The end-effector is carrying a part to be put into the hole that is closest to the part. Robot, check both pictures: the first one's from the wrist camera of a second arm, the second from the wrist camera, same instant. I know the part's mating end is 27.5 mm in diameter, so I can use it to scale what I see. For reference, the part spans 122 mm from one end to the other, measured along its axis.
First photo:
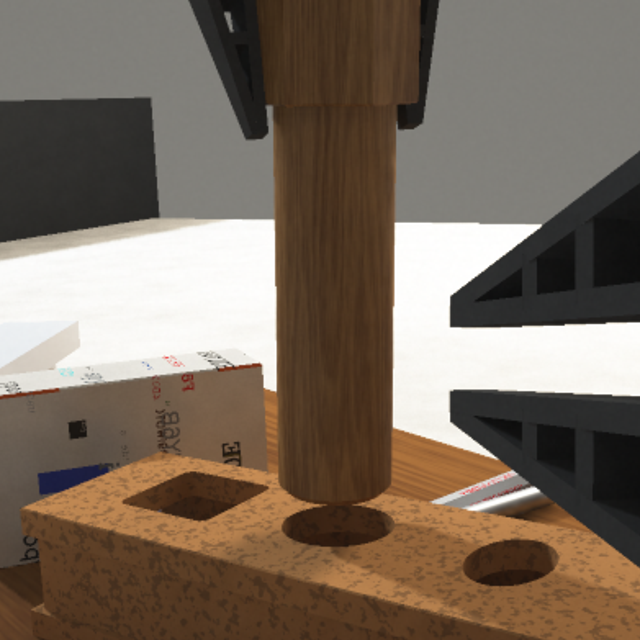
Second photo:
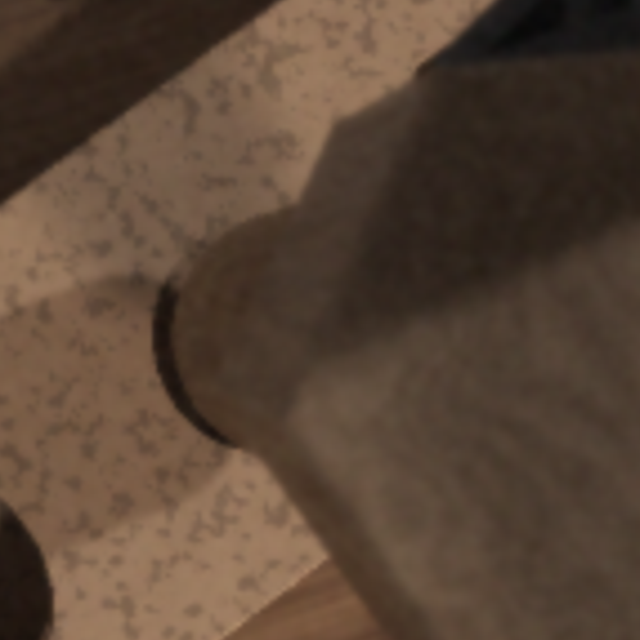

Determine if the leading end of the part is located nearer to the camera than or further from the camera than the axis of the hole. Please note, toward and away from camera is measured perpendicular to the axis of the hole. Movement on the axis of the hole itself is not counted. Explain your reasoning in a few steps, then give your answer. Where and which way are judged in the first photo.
Tip at (334, 486), hole at (338, 524)
Gap along the axis ≈ 9.5 mm
Pushed straight in, it lands at (336, 523)
Its miss has a component of 1.4 px further from the camera
Scale that way ≈ 1.51 px/mm
Offset = 1.4 / 1.51 = 0.9 mm
Answer: Further
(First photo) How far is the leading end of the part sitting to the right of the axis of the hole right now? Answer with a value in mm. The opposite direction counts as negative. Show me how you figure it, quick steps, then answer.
Tip at (334, 486), hole at (338, 524)
Gap along the axis ≈ 9.5 mm
Pushed straight in, it lands at (336, 523)
Its miss has a component of 1.7 px to the left
Scale that way ≈ 4.09 px/mm
Offset = 1.7 / 4.09 = 0.4 mm
Answer: -0.4
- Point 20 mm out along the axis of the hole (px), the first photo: (335, 446)
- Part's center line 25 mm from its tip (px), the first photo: (334, 388)
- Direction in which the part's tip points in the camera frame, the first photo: [0.01, 0.97, 0.25]
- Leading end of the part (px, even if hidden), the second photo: (295, 334)
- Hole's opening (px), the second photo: (271, 335)
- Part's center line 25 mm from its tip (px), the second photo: (332, 339)
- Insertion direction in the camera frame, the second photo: [-0.11, -0.01, 0.99]
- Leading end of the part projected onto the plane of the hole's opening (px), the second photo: (279, 334)
